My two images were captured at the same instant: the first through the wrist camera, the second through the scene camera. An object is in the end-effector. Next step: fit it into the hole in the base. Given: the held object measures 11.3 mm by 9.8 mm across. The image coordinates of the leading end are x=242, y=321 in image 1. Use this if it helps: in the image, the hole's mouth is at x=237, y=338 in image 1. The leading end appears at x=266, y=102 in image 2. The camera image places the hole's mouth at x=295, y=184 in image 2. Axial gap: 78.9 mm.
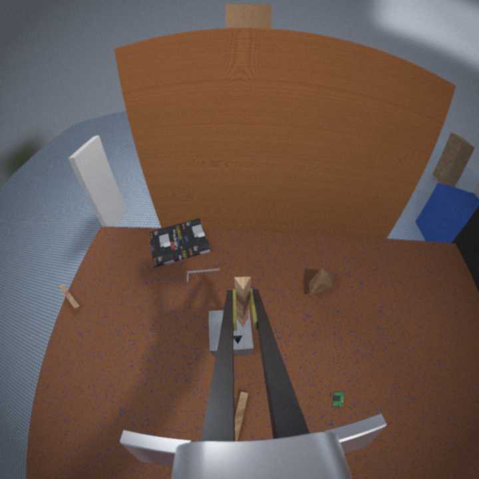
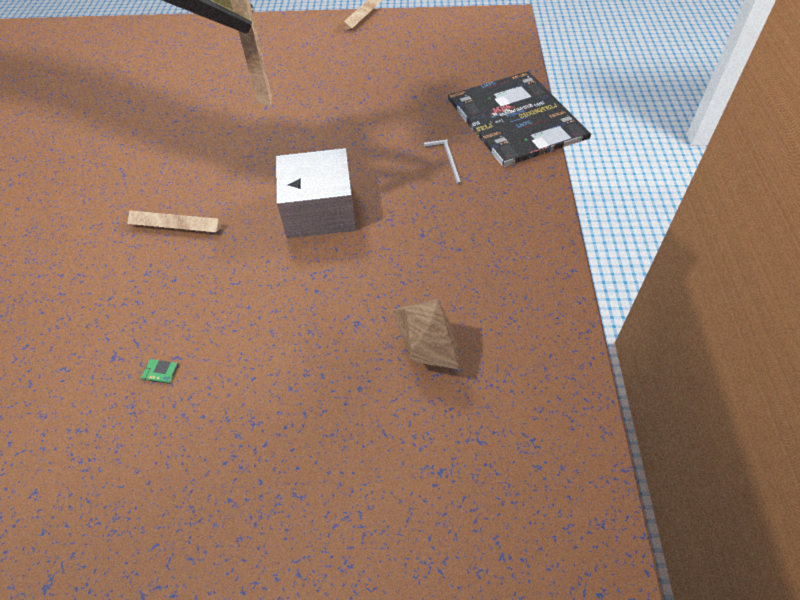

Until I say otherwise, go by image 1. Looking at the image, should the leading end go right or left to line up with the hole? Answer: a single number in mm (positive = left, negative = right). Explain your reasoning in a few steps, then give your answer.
Leading end at x=242, y=321, hole at x=237, y=338
Gap along the axis ≈ 78.9 mm
Pushed straight in, it lands at x=242, y=342
Its miss has a component of 4.8 px right
Scale that way ≈ 0.79 px/mm
Offset = 4.8 / 0.79 = 6.1 mm
Final answer: 6.1
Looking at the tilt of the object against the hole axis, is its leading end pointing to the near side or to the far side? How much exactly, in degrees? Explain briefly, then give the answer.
Leading end at x=242, y=321
50 mm back along its center line: x=242, y=299
If it were straight, that would be at x=242, y=299
The difference has a component of 0.0 px to the near side
At about 1.17 px/mm, that's 0.0 / 1.17 = 0.0 mm
Its top leans asin(0.0 / 50) = 0° that way
Final answer: 0°
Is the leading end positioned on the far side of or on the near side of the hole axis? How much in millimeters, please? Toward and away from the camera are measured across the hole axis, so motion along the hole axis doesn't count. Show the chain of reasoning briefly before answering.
Image 1: leading end at x=242, y=321, hole at x=237, y=338
Image 2: leading end at x=266, y=102, hole at x=295, y=184
Let g be the gap along the axis, d the offset away from image 1's camera, and s the offset to the right in image 1
s ≈ 6.1 mm
In image 1 it looks 15.9 mm out along the axis: 0.27 g + 0.96 d - 0.04 s = 15.9
In image 2 it looks 56.2 mm out along the axis: 0.75 g - 0.12 d - 0.65 s = 56.2
Solving: g = 79.3 mm, d = -5.5 mm
Final answer: Near side, 5.5 mm
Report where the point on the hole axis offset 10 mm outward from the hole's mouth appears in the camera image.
x=237, y=336
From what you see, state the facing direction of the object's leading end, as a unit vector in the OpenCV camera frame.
[0.01, 0.65, 0.76]
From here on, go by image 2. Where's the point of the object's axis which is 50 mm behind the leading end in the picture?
x=249, y=30
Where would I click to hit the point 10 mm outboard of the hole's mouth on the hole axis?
x=293, y=174
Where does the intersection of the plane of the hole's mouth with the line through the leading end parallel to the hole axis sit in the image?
x=288, y=190
